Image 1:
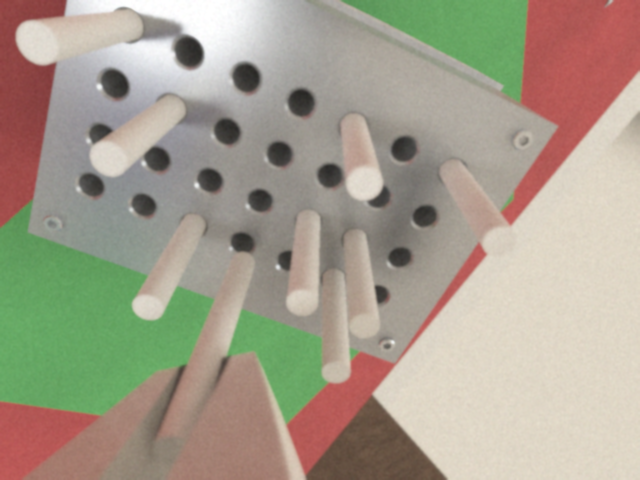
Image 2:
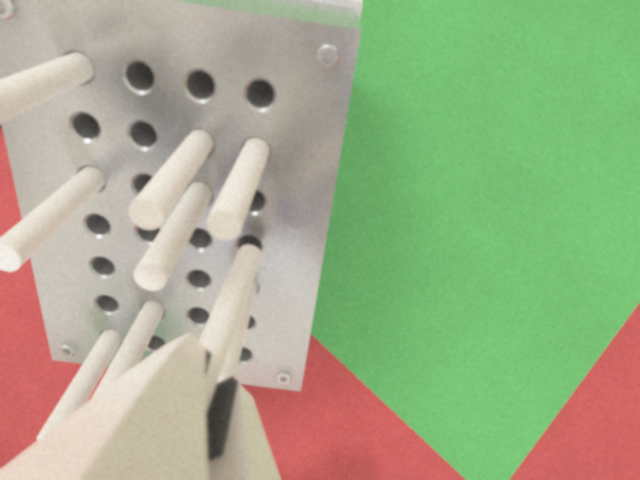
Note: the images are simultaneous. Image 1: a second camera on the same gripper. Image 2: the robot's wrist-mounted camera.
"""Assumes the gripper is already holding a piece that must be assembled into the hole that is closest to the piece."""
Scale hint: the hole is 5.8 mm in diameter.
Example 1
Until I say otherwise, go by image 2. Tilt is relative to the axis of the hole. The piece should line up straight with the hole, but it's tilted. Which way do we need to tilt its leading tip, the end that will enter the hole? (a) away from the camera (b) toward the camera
a
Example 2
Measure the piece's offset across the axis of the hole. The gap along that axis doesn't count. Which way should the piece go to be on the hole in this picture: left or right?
left
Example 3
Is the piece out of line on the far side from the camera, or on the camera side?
On the camera side, 1.8 mm.
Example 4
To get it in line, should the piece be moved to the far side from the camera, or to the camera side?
To the far side from the camera, 1.8 mm.
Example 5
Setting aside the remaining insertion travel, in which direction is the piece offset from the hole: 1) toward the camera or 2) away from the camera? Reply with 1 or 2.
1
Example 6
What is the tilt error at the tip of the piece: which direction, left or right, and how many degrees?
Right, 3°
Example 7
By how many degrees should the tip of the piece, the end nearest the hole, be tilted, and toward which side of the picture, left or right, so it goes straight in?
3° to the left
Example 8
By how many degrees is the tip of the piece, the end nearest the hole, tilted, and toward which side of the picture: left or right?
3° to the right
